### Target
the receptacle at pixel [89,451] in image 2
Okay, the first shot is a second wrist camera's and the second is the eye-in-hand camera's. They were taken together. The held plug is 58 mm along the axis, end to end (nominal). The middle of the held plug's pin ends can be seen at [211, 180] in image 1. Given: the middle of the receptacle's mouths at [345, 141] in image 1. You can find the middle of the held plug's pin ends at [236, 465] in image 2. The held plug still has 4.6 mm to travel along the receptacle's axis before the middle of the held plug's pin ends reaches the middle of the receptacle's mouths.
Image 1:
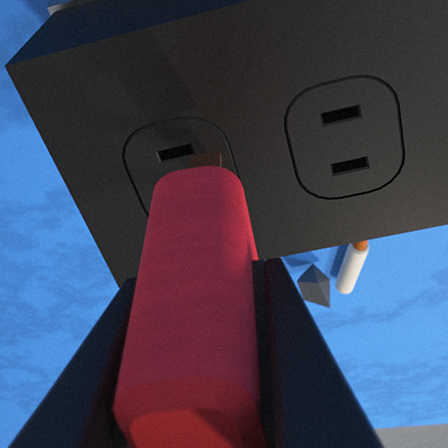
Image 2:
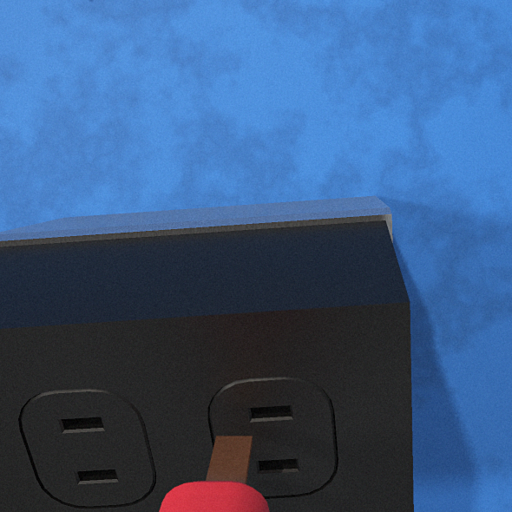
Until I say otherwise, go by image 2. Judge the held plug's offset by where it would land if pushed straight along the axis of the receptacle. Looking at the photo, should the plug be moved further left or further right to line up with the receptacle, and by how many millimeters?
Further left, 26 mm
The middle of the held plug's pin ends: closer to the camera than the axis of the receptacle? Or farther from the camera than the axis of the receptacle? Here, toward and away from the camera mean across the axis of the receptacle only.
Closer
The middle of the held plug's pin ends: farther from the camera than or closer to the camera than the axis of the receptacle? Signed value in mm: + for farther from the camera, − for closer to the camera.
-11
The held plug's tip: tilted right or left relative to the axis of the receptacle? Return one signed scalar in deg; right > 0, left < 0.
0
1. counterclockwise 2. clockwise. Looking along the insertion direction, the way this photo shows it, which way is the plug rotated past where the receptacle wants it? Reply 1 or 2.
2
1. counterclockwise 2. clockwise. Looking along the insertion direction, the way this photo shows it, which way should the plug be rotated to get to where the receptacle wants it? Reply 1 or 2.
1
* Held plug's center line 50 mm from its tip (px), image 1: [204, 413]
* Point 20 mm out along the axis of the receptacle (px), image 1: [367, 200]
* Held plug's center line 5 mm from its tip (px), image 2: [232, 489]
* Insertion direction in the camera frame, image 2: [0.00, -0.35, 0.94]
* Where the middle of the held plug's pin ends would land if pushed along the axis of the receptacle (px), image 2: [240, 445]
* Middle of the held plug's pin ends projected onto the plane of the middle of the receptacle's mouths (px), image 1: [212, 168]
